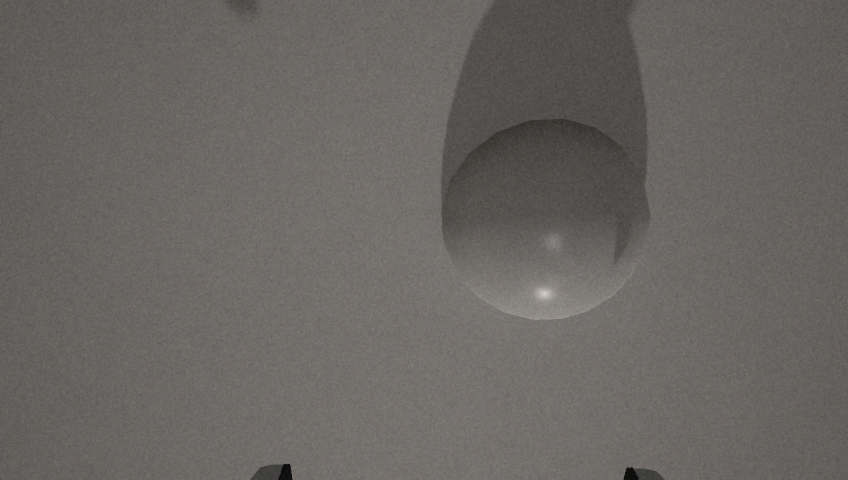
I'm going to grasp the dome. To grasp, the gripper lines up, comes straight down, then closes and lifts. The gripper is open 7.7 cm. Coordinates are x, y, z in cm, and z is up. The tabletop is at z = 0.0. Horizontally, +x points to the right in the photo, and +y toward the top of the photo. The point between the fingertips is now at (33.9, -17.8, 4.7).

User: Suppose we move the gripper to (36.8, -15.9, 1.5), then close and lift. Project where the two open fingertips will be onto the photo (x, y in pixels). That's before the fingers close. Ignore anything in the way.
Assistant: (417, 322) and (700, 325)

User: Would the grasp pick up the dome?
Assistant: No.

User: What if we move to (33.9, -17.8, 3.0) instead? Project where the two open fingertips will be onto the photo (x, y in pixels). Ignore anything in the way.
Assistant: (306, 417) and (600, 420)
